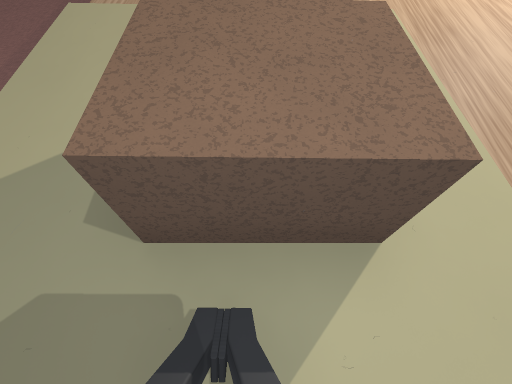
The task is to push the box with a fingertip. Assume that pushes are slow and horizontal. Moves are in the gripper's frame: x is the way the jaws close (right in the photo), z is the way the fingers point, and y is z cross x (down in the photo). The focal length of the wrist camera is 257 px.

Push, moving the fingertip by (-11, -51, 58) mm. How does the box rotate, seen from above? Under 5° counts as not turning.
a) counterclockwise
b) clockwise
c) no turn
b
